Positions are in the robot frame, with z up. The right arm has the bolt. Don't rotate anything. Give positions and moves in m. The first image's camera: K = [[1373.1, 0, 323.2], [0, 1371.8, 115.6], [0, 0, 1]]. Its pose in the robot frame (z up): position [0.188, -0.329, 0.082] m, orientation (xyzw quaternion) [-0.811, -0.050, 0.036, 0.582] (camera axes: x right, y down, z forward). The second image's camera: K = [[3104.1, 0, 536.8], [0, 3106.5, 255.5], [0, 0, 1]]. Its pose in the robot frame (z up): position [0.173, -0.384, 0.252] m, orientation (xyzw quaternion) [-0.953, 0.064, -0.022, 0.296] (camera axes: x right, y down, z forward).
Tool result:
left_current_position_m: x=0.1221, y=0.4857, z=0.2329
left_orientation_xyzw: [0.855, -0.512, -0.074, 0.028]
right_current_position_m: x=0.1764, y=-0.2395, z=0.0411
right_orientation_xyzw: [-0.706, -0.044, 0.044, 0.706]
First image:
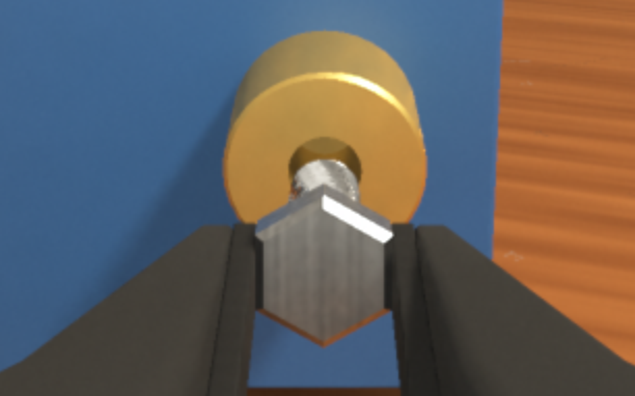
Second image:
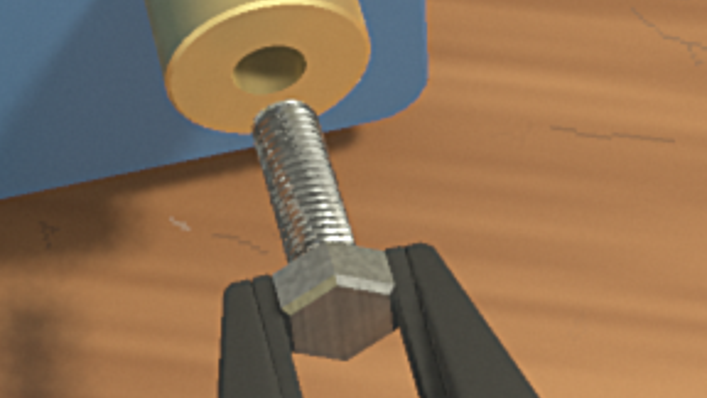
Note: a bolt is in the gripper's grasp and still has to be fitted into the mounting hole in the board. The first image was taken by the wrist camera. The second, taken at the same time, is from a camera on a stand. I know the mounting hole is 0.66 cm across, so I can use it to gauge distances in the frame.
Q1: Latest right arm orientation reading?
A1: [-0.706, -0.044, 0.044, 0.706]

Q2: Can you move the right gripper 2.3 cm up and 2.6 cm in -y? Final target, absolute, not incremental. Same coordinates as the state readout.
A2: x=0.1764, y=-0.2655, z=0.0641

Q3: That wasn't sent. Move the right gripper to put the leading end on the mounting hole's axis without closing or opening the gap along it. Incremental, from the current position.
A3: x=0.0000, y=0.0000, z=-0.0007
